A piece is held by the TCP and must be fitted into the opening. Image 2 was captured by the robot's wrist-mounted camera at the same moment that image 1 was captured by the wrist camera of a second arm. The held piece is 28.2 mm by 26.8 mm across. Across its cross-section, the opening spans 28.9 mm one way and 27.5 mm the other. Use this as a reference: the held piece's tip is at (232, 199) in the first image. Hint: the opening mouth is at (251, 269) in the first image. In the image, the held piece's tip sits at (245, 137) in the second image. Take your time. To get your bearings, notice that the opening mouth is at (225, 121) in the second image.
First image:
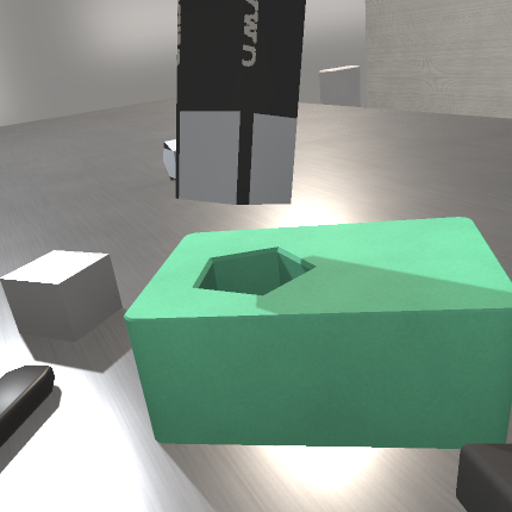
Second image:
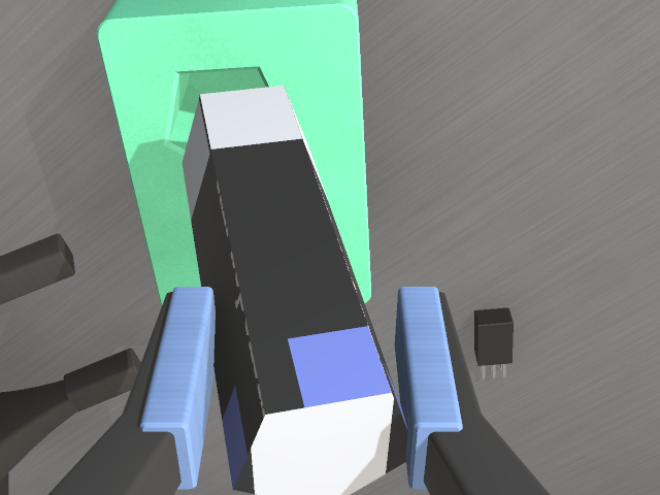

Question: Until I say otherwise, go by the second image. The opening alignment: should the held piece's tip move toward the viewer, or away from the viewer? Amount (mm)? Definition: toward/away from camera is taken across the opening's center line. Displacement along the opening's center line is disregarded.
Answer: 6 mm away
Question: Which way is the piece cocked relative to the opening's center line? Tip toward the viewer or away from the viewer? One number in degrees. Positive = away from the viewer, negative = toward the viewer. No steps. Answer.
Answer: -4
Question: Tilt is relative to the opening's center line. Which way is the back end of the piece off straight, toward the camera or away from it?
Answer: Away from the camera, by 4°.
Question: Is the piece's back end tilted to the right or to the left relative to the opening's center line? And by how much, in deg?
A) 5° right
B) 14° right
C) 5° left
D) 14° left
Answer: B
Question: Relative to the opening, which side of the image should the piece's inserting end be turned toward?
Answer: Right
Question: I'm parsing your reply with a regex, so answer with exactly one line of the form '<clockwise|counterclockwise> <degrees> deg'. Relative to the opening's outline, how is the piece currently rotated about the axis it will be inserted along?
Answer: clockwise 4 deg
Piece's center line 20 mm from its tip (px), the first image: (236, 114)
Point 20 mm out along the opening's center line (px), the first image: (242, 191)
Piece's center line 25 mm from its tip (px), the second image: (264, 210)
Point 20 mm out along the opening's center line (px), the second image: (215, 164)
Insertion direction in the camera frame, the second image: [0.00, -0.58, 0.82]
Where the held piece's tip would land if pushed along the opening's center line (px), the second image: (251, 104)
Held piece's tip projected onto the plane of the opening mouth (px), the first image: (240, 260)
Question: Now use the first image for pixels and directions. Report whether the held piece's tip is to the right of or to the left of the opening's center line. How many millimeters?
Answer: 3 mm left
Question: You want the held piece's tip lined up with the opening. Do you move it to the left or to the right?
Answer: Right
